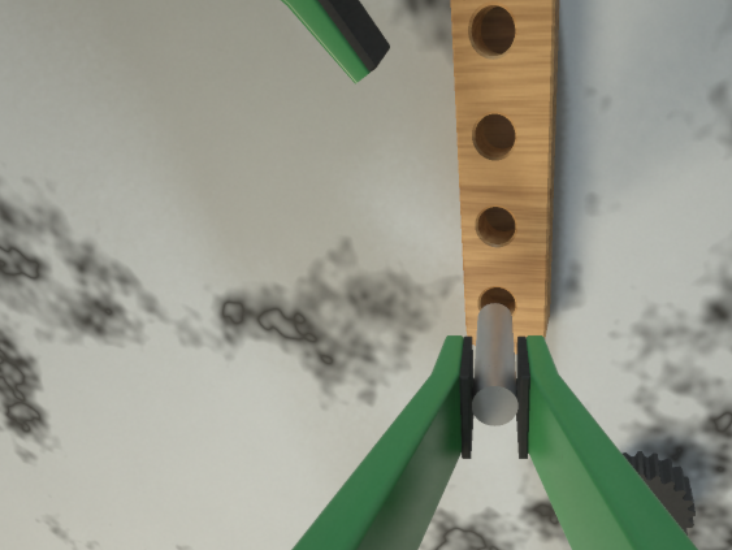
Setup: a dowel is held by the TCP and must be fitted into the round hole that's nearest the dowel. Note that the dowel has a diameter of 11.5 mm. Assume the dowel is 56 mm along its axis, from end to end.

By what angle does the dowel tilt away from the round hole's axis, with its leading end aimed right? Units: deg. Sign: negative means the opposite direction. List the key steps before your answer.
Leading end at (494, 319)
50 mm back along its center line: (494, 393)
If it were straight, that would be at (463, 402)
The difference has a component of 26.0 px right
At about 3.87 px/mm, that's 26.0 / 3.87 = 6.7 mm
Its tail end leans asin(6.7 / 50) = 8° that way, so its leading end points left
Answer: -8
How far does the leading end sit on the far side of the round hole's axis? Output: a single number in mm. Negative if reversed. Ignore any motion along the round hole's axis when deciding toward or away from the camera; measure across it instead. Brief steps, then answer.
Leading end at (494, 319), round hole at (497, 304)
Gap along the axis ≈ 25.8 mm
Pushed straight in, it lands at (506, 289)
Its miss has a component of 17.6 px to the near side
Scale that way ≈ 2.45 px/mm
Offset = 17.6 / 2.45 = 7.2 mm
Answer: -7.2
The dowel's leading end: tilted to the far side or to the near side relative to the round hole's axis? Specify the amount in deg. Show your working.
Leading end at (494, 319)
50 mm back along its center line: (494, 393)
If it were straight, that would be at (463, 402)
The difference has a component of 17.2 px to the near side
At about 3.18 px/mm, that's 17.2 / 3.18 = 5.4 mm
Its tail end leans asin(5.4 / 50) = 6° that way, so its leading end points to the far side
Answer: far side, 6°
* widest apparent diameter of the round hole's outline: 36 px
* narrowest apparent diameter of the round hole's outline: 32 px
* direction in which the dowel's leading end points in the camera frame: [0.00, -0.45, 0.89]
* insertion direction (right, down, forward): [0.16, -0.49, 0.85]
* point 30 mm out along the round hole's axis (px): (483, 341)
